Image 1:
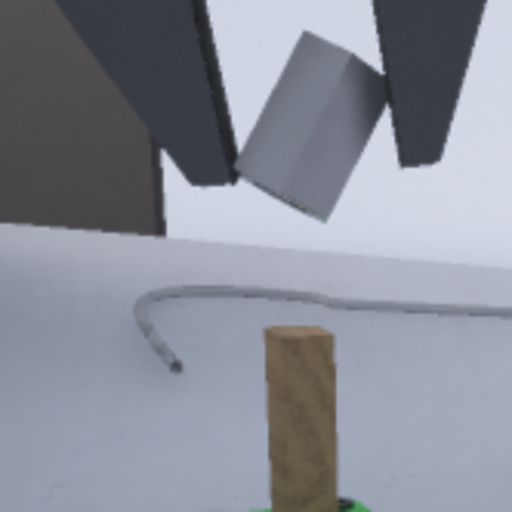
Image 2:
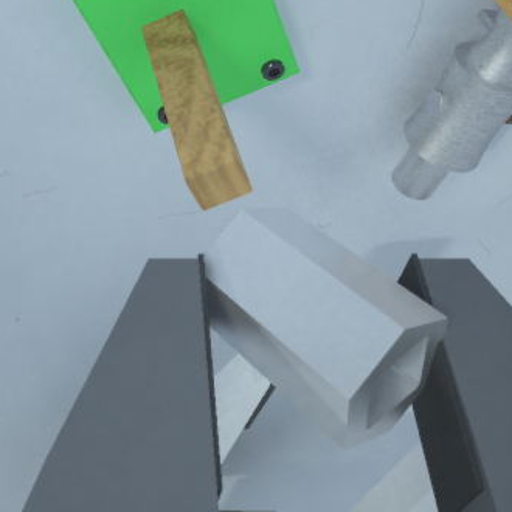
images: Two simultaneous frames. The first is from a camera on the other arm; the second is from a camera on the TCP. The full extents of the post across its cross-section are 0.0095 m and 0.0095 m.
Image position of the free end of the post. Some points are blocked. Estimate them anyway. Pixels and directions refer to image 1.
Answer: [299, 330]
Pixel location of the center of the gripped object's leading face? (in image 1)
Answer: [280, 197]
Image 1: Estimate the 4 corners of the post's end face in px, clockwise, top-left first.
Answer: [262, 326], [316, 324], [336, 334], [281, 336]
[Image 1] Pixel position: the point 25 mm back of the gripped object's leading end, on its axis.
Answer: [345, 71]
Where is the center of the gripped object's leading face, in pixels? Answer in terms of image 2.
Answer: [241, 259]
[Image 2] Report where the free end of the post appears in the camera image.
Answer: [219, 186]
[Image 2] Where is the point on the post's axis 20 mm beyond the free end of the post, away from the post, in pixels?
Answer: [252, 285]
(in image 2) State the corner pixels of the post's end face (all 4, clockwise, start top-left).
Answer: [184, 181], [237, 160], [253, 191], [202, 211]
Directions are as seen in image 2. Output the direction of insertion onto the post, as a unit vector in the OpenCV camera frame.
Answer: [-0.16, -0.70, 0.70]
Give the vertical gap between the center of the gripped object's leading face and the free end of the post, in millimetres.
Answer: 21.5 mm
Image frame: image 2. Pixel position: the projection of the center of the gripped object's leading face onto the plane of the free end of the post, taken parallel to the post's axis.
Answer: [205, 150]
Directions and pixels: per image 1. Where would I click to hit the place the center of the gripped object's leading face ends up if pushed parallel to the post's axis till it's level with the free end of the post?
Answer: [284, 320]
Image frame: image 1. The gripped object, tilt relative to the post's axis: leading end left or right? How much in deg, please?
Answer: left, 27.4°
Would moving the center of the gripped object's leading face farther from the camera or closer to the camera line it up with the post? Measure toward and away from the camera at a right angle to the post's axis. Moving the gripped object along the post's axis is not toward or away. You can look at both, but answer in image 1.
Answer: closer
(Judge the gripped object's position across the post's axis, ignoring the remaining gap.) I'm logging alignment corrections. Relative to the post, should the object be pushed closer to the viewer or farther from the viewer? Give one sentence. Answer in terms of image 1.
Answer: It should be pushed closer to the viewer.
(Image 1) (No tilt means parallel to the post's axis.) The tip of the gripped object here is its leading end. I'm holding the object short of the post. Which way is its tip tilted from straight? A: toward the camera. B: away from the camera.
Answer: A
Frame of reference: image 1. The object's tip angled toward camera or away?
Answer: toward
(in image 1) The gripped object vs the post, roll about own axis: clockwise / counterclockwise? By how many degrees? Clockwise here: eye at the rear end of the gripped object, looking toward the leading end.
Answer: clockwise, 20.8°
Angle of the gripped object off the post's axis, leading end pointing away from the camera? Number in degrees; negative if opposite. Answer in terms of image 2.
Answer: +3.6
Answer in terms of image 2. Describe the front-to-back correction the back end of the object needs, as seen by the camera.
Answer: Leaning away from the camera
